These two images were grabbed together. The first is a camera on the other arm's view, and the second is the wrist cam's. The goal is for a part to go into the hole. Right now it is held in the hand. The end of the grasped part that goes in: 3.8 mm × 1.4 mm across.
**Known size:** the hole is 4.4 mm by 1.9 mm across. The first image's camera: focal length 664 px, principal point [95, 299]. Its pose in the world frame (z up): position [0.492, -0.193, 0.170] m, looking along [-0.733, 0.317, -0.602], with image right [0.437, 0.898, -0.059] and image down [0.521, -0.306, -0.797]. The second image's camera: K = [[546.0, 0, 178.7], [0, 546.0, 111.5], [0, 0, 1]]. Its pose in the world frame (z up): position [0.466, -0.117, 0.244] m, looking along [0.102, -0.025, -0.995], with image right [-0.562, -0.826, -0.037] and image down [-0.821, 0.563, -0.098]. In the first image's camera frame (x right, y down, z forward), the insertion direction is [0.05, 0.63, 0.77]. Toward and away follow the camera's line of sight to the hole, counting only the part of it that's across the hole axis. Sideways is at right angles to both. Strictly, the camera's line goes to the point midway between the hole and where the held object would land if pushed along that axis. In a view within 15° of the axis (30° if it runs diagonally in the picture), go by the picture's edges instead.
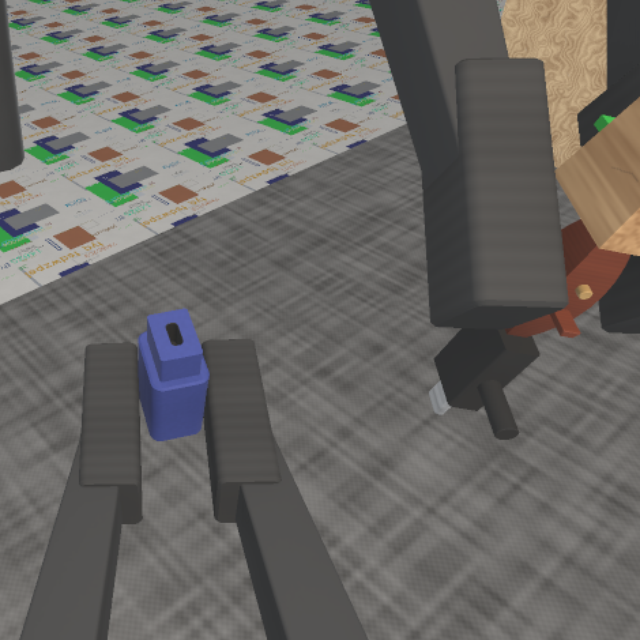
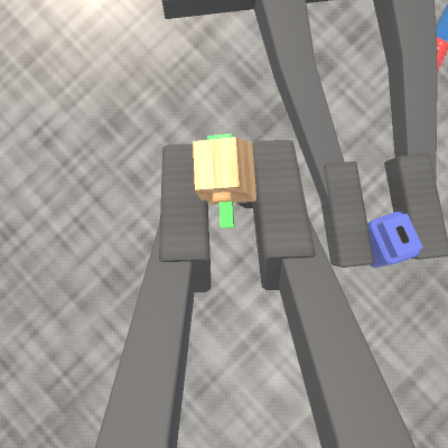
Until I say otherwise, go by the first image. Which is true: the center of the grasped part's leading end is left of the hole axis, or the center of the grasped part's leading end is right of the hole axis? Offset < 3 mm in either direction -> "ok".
Right
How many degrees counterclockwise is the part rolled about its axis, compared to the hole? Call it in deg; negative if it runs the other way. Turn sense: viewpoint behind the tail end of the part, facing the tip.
-17
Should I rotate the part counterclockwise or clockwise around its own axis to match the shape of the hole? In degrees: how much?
Counterclockwise, 17°
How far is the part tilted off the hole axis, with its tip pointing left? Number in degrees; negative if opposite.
10
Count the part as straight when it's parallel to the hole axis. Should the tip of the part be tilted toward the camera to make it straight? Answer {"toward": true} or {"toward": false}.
{"toward": false}
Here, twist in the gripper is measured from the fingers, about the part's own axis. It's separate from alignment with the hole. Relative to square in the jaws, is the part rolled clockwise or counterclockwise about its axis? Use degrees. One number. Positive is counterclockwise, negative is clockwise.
0
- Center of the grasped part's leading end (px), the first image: [435, 403]
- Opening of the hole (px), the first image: [174, 334]
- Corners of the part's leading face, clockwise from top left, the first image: [427, 391], [436, 392], [443, 415], [434, 414]
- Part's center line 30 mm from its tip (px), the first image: [587, 253]
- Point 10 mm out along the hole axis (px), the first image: [177, 293]
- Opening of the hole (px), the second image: [402, 234]
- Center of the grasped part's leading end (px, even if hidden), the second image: [254, 194]
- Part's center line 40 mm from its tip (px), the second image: [223, 169]
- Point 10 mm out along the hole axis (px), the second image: [415, 229]
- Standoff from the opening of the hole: 1.8 mm
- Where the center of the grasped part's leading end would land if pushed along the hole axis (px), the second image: [254, 195]
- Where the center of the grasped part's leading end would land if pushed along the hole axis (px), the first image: [431, 409]
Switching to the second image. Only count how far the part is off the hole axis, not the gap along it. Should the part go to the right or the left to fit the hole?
It should go to the right.
